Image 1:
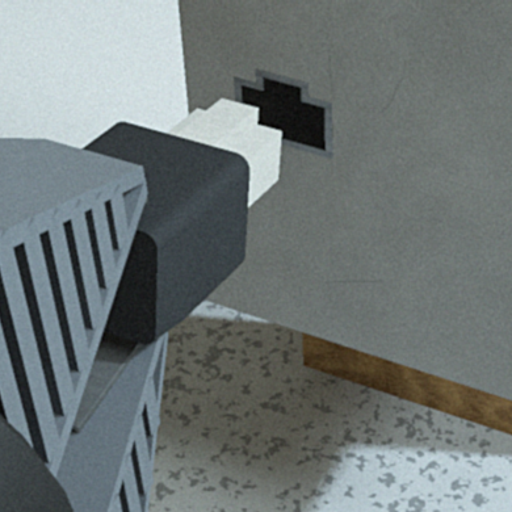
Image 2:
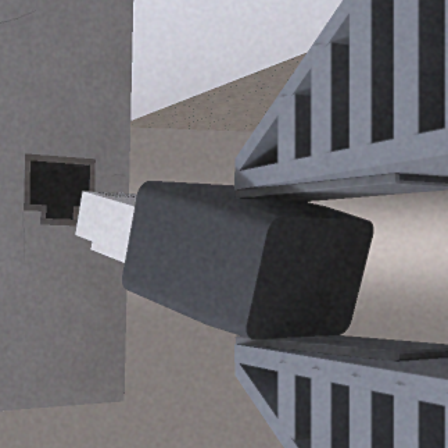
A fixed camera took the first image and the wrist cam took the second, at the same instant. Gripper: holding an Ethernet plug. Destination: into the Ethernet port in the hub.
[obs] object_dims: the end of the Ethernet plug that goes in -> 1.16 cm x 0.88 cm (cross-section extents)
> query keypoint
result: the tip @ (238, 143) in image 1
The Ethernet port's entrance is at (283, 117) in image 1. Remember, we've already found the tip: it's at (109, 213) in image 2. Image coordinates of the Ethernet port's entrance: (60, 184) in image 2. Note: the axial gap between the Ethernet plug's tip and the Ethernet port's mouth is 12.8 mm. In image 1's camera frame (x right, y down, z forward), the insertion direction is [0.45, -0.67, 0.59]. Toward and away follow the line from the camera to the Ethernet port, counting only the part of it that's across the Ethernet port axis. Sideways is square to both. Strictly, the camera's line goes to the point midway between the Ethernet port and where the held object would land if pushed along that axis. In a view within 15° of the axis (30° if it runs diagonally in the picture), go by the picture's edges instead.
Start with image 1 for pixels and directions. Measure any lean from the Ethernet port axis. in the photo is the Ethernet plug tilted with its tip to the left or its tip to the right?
right
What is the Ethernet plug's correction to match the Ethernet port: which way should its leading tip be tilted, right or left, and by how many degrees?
Left, 7 degrees
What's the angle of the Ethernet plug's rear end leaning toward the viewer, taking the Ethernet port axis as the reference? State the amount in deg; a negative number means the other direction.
+12
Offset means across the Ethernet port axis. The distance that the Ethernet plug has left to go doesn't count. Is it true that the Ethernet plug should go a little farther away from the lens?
Yes
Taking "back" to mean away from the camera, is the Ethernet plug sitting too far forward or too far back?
too far forward
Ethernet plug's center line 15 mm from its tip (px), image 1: (181, 192)
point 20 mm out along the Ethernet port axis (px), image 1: (212, 210)
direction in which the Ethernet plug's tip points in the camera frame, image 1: [0.44, -0.50, 0.75]
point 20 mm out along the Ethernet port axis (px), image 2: (144, 174)
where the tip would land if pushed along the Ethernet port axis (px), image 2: (58, 216)
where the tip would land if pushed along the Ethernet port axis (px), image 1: (284, 85)
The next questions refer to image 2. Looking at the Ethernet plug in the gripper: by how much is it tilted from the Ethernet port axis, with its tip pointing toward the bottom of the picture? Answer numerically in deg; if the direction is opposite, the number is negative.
-14
